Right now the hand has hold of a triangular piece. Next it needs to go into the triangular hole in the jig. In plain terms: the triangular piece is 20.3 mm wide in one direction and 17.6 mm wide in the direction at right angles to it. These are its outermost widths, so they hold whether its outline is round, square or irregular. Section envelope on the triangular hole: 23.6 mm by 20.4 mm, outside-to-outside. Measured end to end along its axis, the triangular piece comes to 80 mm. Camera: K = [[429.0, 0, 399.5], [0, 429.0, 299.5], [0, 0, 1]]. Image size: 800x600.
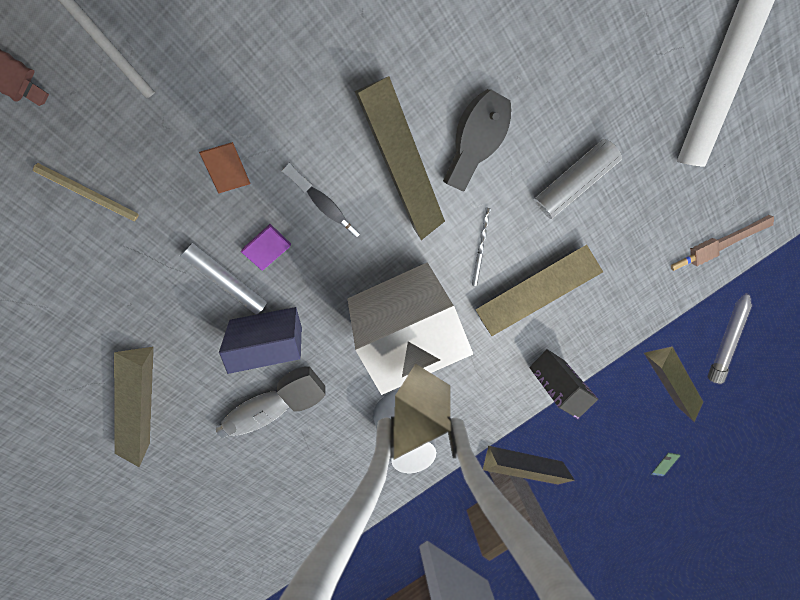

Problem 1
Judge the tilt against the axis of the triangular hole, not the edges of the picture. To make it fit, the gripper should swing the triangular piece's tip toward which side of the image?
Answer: Left

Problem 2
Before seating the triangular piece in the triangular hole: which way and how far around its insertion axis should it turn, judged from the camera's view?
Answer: clockwise 5°

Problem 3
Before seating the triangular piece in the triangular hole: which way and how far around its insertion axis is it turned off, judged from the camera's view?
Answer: counterclockwise 5°

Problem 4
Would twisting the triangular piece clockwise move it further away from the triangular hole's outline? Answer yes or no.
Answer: No

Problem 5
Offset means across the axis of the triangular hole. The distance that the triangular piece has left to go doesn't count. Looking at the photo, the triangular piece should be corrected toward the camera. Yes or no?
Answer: Yes

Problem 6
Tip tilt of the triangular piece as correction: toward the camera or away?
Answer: As correction, the tip should be tilted 33° toward the camera.

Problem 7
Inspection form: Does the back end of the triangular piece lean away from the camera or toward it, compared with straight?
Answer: The back end leans 33° toward the camera.

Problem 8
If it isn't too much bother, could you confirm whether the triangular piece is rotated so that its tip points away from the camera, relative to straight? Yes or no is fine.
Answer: Yes
